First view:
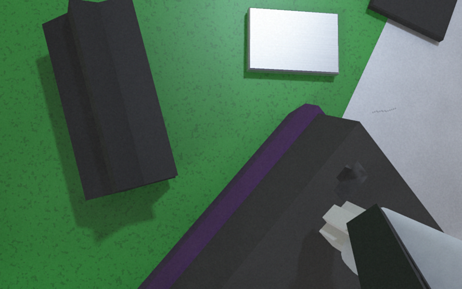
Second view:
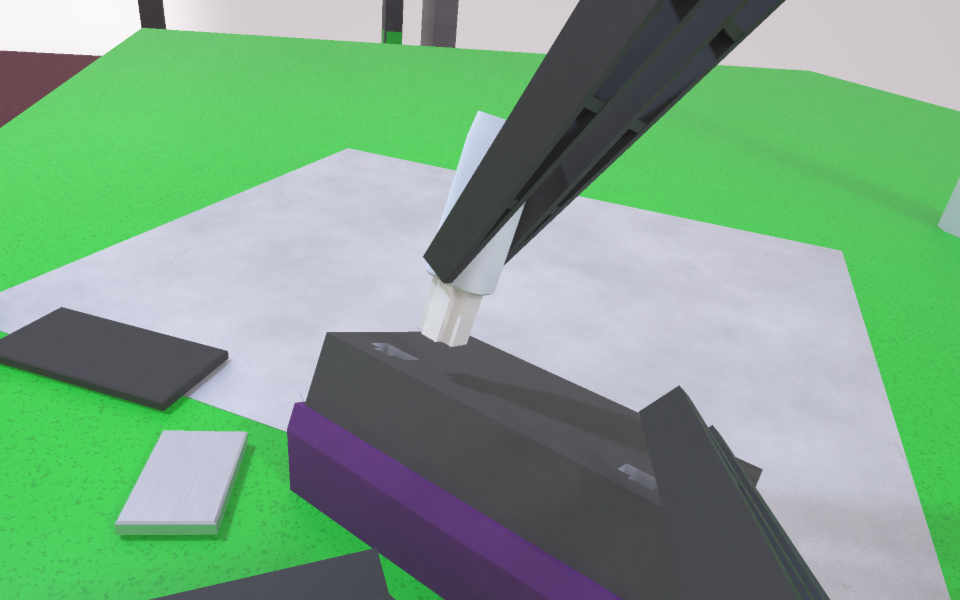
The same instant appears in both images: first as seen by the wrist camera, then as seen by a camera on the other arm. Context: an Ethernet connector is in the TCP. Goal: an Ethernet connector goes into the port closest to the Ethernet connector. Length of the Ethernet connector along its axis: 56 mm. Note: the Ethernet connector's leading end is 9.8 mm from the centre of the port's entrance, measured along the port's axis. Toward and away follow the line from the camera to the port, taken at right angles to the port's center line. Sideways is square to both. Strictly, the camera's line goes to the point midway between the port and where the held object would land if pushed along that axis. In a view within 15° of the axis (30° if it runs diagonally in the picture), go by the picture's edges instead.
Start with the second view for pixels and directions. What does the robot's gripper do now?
Tilt the Ethernet connector's rear end 6.9° to the far side, pivoting on its tip. Shift the Ethernet connector 10.5 mm left and 9.7 mm to the far side. Then guide it straight in.
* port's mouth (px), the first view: (351, 182)
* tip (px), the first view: (339, 223)
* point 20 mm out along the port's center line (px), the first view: (399, 200)
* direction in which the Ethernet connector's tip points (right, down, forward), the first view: [-0.33, -0.15, 0.93]
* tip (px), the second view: (441, 336)
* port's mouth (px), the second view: (394, 351)
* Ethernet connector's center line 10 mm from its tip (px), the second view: (453, 300)
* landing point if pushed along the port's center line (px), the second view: (429, 372)
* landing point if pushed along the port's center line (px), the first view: (318, 212)
